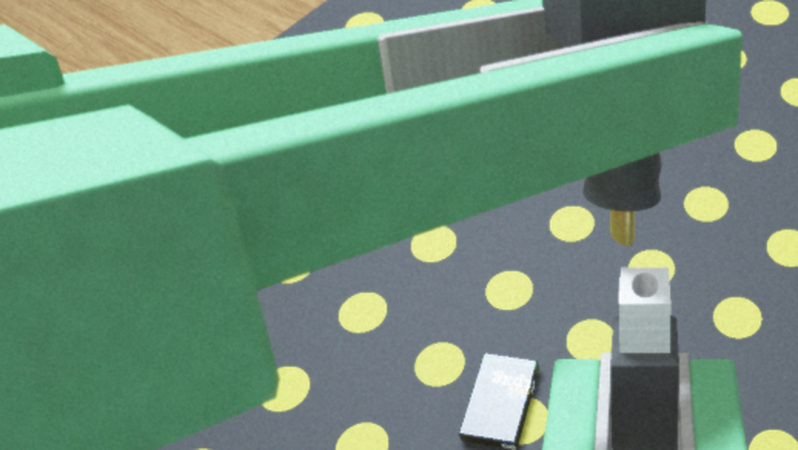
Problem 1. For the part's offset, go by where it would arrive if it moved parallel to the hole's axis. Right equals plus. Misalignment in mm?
-4 mm
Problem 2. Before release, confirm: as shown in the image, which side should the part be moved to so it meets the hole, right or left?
Right
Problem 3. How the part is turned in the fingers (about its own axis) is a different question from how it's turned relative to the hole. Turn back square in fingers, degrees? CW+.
-22°
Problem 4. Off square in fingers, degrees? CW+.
+22°
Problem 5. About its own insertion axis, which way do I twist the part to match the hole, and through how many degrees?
Clockwise, through 22 degrees.
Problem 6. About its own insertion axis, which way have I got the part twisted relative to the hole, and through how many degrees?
Counterclockwise, through 22 degrees.
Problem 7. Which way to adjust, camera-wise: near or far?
Near.
